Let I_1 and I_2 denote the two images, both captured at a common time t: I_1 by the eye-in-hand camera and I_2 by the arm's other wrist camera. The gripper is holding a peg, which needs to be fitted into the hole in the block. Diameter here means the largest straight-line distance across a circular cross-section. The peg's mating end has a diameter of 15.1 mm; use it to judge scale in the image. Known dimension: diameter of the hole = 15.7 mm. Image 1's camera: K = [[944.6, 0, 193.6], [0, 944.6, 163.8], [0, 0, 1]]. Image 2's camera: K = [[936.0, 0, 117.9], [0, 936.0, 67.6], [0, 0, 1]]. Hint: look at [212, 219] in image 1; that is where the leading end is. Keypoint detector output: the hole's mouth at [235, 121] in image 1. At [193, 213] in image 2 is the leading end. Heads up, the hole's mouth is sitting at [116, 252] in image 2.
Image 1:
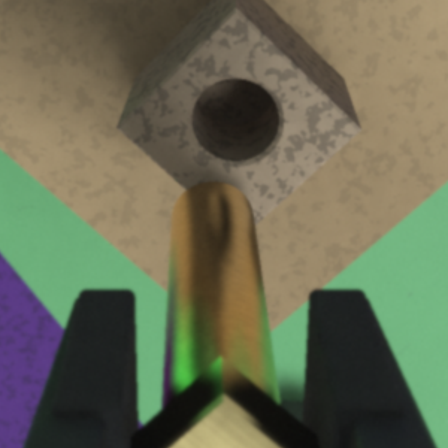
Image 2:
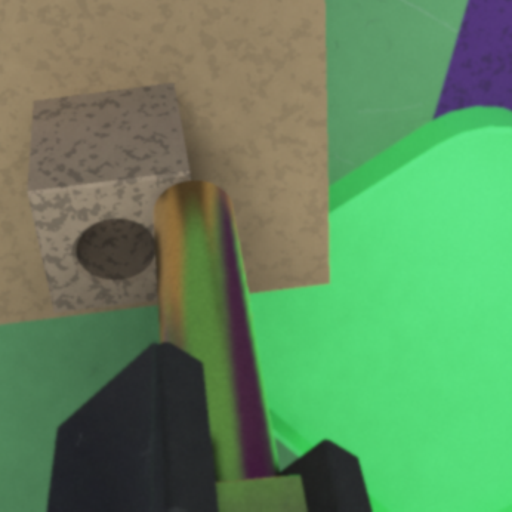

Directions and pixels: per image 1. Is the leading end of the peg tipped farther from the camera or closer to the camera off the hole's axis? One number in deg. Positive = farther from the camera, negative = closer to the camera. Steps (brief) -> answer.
If it were straight, the peg would be seen about 25° from end-on
It's seen about 25° from end-on
Its rear end leans 25 - 25 = 0°
Answer: 0
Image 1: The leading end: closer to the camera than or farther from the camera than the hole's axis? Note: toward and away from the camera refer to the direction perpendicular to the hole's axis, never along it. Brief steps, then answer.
Image 1: leading end at [212, 219], hole at [235, 121]
Image 2: leading end at [193, 213], hole at [116, 252]
Let g be the gap along the axis, d the offset away from image 1's camera, and s the offset to the right in image 1
s ≈ -3.1 mm
In image 1 it looks 17.9 mm out along the axis: 0.33 g + 0.94 d + 0.03 s = 17.9
In image 2 it looks -6.4 mm out along the axis: 0.66 g - 0.54 d - 0.52 s = -6.4
Solving: g = 2.7 mm, d = 18.2 mm
Answer: Farther
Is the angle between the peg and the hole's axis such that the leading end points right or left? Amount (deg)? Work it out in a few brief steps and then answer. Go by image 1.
Leading end at [212, 219]
50 mm back along its center line: [219, 377]
If it were straight, that would be at [200, 378]
The difference has a component of 18.6 px right
At about 7.52 px/mm, that's 18.6 / 7.52 = 2.5 mm
Its rear end leans asin(2.5 / 50) = 3° that way, so its leading end points left
Answer: 3 degrees left
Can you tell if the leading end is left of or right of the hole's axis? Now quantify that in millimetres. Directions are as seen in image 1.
3.1 mm left
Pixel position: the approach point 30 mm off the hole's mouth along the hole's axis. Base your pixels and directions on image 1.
[233, 188]
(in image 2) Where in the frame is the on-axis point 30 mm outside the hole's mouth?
[123, 373]
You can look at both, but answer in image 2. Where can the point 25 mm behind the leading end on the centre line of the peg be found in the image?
[204, 307]
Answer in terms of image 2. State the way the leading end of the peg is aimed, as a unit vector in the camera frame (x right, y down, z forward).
[0.00, -0.48, 0.88]
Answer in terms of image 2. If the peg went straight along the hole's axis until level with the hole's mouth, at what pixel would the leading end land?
[191, 204]
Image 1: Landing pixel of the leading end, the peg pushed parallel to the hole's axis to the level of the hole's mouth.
[213, 213]
